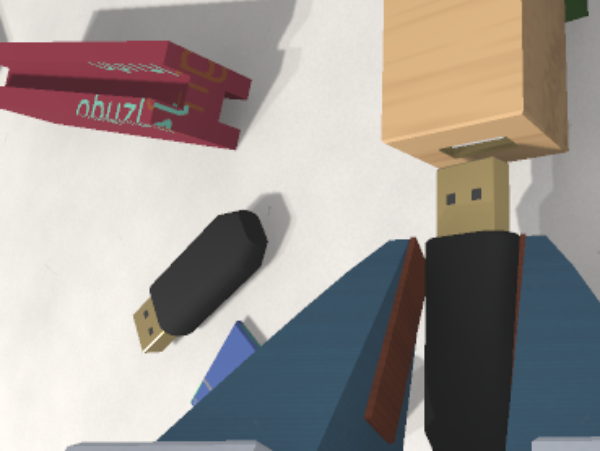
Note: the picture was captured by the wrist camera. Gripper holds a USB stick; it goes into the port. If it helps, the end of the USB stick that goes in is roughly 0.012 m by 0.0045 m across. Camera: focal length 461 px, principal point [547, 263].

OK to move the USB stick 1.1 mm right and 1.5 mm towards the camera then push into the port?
No. Roll the USB stick 7° clockwise, as seen from its back end. Then make that move, and slide it straight in.

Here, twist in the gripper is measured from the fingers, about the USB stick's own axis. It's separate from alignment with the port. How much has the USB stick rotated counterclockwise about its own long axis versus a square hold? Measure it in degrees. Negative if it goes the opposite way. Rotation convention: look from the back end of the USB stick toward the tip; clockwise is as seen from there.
28
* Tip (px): [472, 166]
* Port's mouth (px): [478, 148]
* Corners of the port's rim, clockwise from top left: [436, 149], [505, 135], [520, 147], [455, 159]
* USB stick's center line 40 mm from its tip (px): [473, 415]
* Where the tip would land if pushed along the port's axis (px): [472, 151]
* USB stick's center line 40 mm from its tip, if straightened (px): [473, 415]
